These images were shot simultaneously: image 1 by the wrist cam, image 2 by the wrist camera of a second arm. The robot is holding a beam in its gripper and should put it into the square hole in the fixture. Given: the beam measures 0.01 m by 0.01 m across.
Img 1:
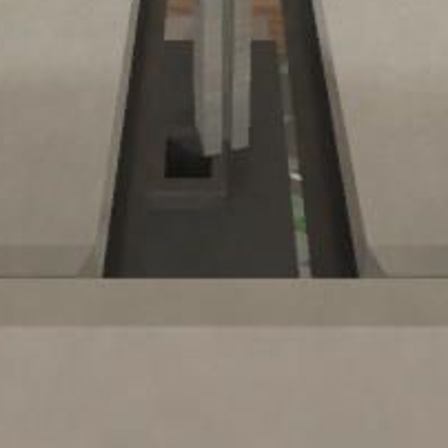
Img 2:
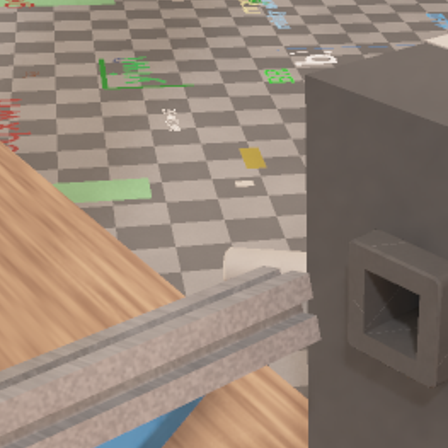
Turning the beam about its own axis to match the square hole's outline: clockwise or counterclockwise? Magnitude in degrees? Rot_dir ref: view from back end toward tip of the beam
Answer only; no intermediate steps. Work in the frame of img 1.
clockwise, 14°
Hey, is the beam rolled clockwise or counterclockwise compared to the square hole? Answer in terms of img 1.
counterclockwise
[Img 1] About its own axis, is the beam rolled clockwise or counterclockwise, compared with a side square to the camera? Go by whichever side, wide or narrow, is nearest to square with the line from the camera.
counterclockwise
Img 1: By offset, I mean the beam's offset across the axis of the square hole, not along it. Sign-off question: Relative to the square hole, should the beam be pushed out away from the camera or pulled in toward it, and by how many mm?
Out away from the camera, 3.9 mm
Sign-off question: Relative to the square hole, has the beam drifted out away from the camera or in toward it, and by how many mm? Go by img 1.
In toward the camera, 3.9 mm
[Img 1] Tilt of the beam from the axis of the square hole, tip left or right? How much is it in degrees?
0°
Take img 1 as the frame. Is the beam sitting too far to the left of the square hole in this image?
No
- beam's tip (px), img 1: (221, 132)
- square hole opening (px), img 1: (188, 156)
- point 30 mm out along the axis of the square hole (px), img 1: (186, 62)
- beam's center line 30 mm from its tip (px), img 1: (221, 31)
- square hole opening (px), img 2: (390, 314)
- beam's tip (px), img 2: (292, 302)
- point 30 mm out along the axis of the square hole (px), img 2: (232, 391)
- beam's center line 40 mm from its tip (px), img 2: (44, 410)
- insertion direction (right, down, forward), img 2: [0.66, -0.36, 0.66]
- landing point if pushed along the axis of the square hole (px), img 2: (354, 275)
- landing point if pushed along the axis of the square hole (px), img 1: (221, 170)
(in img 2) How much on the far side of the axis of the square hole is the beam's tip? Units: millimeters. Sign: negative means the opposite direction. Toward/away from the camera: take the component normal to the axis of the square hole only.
+3.8
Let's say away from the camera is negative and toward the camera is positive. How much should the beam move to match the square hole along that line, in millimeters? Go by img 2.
+3.8 mm
